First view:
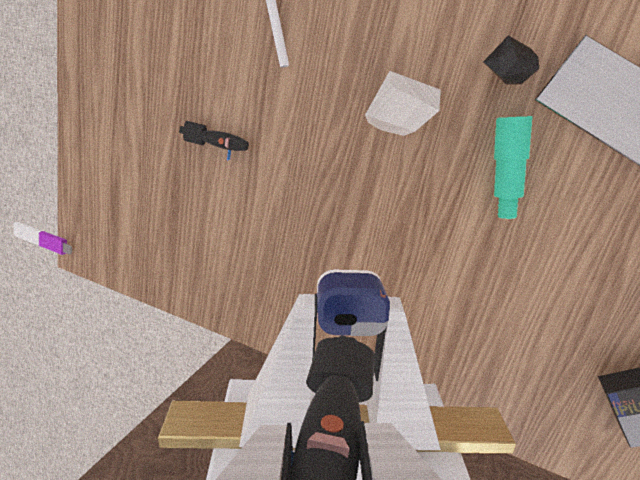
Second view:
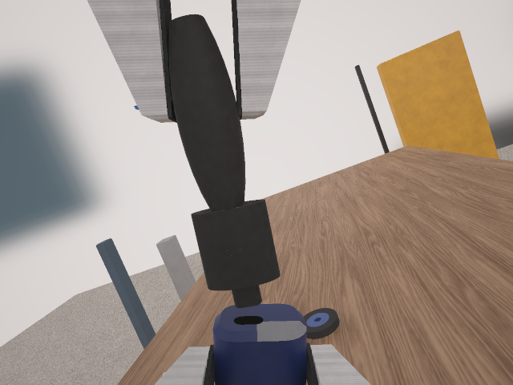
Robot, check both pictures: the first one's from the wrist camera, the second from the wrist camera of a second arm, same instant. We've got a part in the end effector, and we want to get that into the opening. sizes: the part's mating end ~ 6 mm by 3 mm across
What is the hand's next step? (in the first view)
Tilt the part's rear end 10° right and 2° farther from the camera, pivoting on its tip. Twist it 5° counterclockwise, as seen from its rear end. Shift the part 0.6 mm right and 3.7 mm closer to the camera. Then guide it straight in.

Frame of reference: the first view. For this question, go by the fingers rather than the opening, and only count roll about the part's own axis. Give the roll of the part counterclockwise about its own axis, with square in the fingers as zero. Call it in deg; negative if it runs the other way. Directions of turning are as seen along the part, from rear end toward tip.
-8
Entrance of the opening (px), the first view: (345, 319)
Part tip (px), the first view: (347, 341)
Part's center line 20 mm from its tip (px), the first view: (339, 383)
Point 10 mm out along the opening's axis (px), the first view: (348, 337)
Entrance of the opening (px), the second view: (248, 320)
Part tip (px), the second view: (248, 303)
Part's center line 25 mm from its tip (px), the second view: (224, 190)
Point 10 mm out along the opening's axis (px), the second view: (247, 278)
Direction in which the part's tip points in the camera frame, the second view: [0.20, 0.97, 0.11]
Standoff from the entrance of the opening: 5.7 mm
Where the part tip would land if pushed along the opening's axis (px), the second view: (249, 328)
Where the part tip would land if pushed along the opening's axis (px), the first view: (345, 331)
